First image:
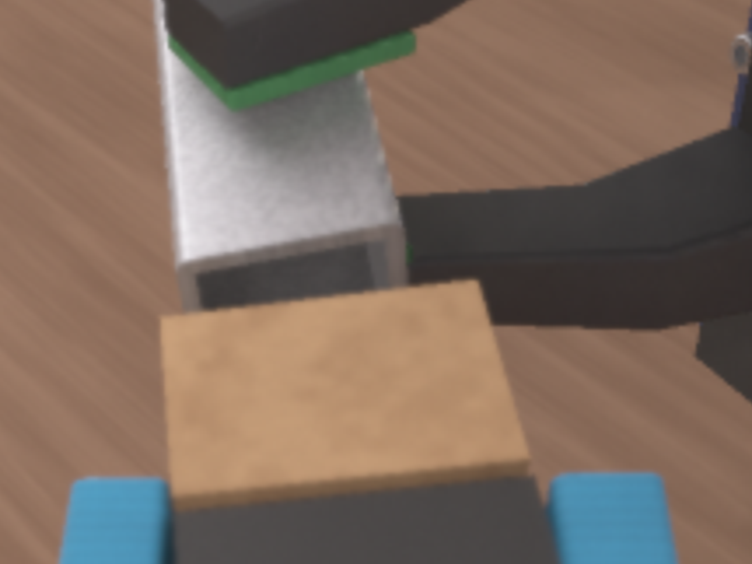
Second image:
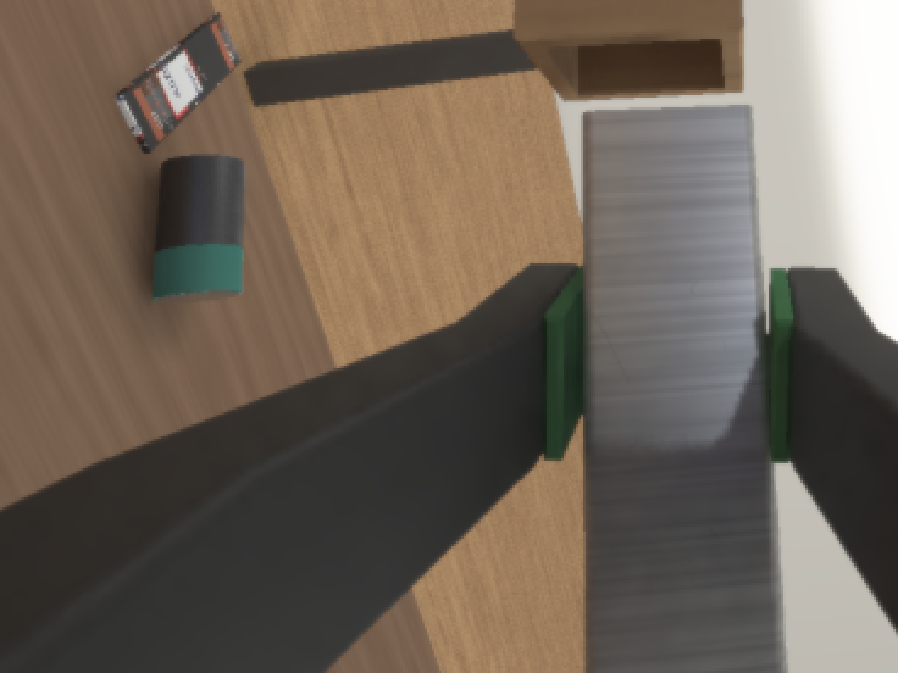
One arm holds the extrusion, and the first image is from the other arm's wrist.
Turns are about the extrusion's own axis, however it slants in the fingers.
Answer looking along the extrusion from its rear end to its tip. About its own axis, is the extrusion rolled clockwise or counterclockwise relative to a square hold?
clockwise
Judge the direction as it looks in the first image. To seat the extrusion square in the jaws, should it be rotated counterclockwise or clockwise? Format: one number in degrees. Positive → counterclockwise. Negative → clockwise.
-4
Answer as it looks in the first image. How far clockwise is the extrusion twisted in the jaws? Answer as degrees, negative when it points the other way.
-4
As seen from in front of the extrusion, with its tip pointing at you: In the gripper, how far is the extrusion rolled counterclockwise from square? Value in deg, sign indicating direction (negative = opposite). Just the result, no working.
4
